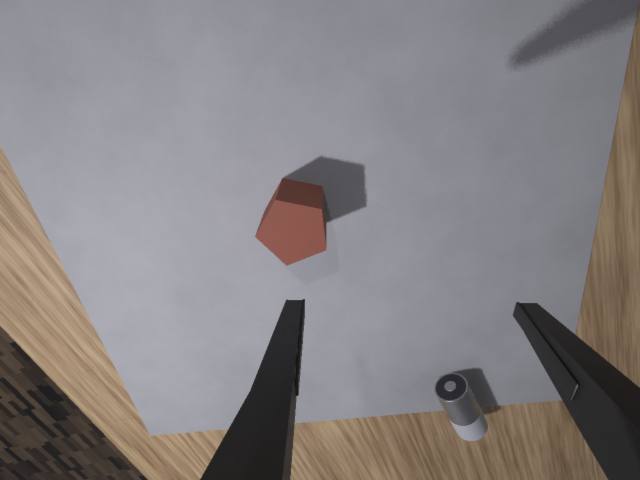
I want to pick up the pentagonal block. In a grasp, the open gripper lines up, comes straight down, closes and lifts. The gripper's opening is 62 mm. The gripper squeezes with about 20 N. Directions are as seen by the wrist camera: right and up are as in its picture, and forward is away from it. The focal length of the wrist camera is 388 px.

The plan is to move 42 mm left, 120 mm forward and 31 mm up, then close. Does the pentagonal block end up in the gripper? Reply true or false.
true

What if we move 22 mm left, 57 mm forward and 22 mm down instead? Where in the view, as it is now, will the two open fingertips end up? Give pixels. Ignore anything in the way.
(259, 333) and (399, 335)

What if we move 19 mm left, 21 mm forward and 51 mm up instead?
(254, 151) and (431, 153)
